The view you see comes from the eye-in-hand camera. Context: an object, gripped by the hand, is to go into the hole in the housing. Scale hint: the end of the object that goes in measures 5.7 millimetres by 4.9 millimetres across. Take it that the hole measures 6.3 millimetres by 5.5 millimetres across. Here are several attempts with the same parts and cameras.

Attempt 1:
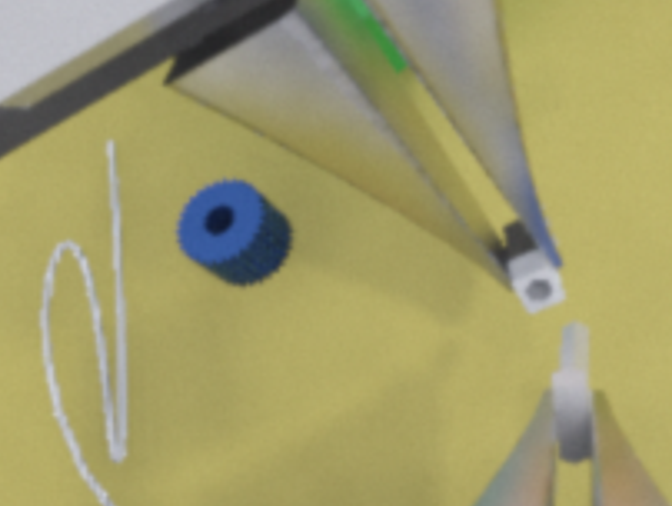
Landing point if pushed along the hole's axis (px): [561, 280]
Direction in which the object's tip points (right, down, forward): [0.02, -0.43, 0.90]

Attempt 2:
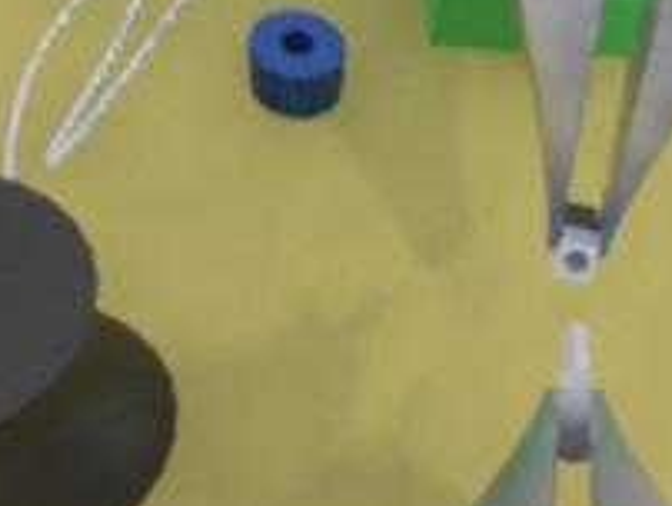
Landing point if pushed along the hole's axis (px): [575, 267]
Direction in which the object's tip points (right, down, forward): [0.02, -0.43, 0.90]
